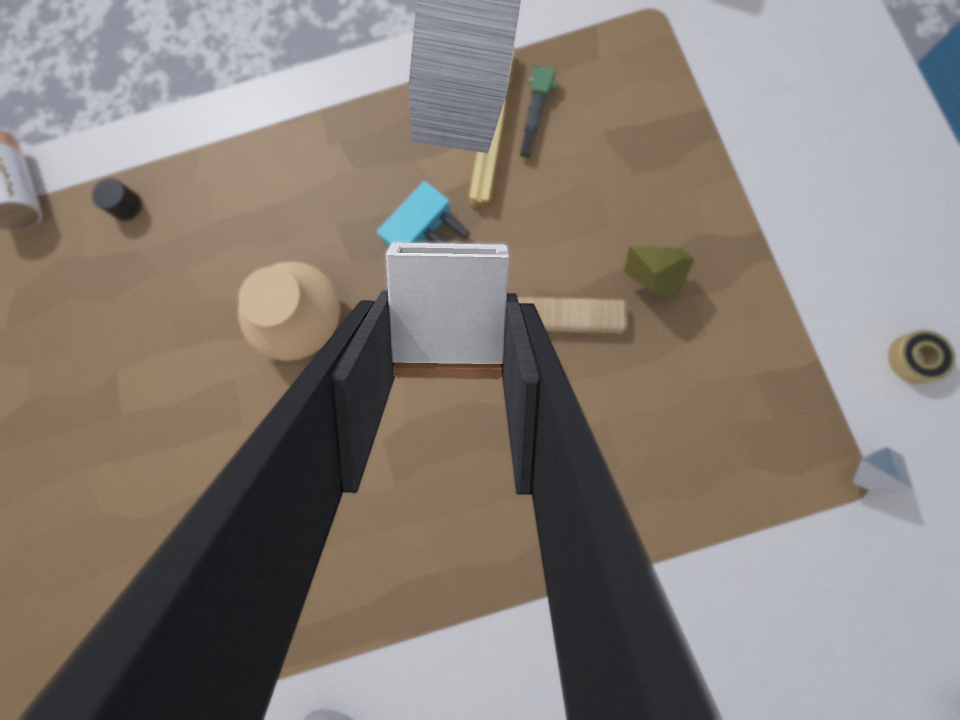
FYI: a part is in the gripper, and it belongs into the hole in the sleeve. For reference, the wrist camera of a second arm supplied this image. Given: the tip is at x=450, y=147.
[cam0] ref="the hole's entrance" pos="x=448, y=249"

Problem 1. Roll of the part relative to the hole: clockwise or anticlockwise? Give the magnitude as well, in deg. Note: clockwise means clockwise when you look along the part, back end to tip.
anticlockwise, 2°
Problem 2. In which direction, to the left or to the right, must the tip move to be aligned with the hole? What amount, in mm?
0 mm
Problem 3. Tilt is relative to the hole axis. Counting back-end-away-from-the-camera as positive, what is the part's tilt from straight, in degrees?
3 degrees
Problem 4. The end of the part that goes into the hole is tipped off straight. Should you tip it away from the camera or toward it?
away
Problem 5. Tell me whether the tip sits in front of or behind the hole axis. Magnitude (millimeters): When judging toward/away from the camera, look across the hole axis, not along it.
in front, 4 mm
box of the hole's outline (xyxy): [398, 245, 497, 254]
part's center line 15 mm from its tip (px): x=464, y=37
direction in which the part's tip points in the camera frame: [-0.16, 0.91, 0.39]
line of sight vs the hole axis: 75°
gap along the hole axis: 17 mm
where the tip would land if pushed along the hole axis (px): x=450, y=255
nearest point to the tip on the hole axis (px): x=447, y=145
